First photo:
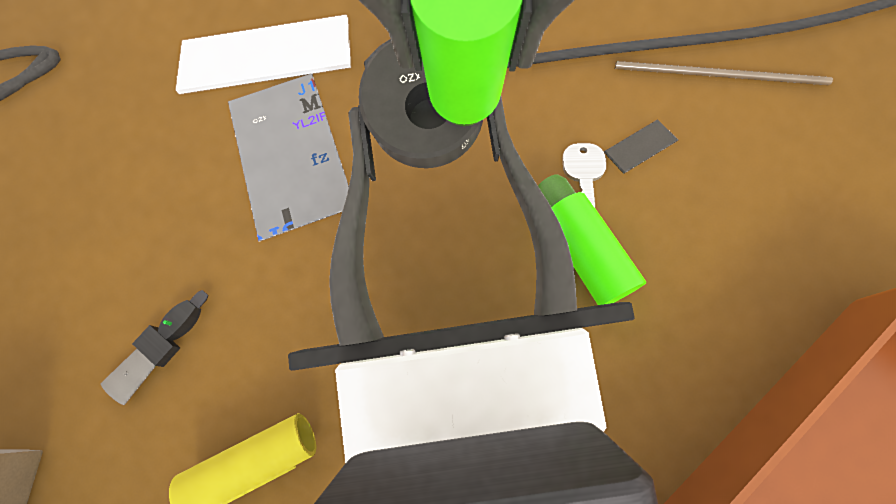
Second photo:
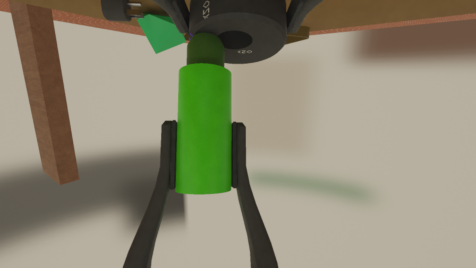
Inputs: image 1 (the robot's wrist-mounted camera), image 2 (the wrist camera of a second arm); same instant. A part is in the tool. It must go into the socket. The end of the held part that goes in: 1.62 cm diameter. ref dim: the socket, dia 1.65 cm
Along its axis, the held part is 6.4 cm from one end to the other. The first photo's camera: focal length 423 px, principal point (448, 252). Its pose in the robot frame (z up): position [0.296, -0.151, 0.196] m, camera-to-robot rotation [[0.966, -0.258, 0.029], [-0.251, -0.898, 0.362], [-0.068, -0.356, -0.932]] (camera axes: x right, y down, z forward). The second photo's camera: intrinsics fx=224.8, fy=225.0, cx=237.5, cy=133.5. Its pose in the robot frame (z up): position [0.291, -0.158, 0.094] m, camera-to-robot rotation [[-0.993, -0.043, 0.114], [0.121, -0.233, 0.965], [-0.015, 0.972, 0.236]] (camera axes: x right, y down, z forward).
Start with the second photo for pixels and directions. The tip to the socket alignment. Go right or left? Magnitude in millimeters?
Right, 12.5 mm

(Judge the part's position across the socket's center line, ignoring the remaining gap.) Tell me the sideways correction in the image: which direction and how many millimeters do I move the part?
Right, 12.5 mm

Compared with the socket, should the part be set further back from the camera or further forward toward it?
Further back

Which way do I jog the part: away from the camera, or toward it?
away
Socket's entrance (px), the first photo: (428, 105)
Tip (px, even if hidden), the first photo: (464, 106)
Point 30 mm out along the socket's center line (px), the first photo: (419, 65)
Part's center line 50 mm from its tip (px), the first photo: (465, 24)
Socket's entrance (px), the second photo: (234, 40)
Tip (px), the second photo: (206, 40)
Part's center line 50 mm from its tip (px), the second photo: (204, 155)
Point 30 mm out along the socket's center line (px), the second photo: (234, 106)
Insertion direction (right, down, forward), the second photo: [0.00, -1.00, 0.10]
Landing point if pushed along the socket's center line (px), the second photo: (206, 37)
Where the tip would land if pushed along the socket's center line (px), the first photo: (464, 108)
